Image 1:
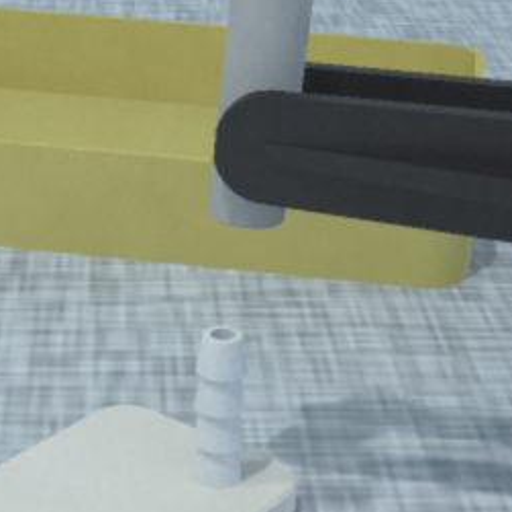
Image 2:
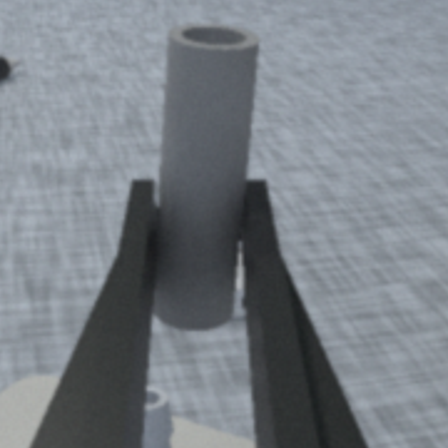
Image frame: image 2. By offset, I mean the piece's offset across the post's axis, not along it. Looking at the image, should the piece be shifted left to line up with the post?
Yes
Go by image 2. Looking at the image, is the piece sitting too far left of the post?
No
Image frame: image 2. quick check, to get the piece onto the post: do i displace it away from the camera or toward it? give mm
away from the camera, 2 mm
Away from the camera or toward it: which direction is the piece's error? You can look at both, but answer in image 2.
Toward the camera.
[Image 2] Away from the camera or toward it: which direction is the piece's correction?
Away from the camera.
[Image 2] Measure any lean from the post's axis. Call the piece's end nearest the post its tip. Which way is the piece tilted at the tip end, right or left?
Left
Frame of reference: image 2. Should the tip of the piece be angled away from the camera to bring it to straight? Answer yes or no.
no
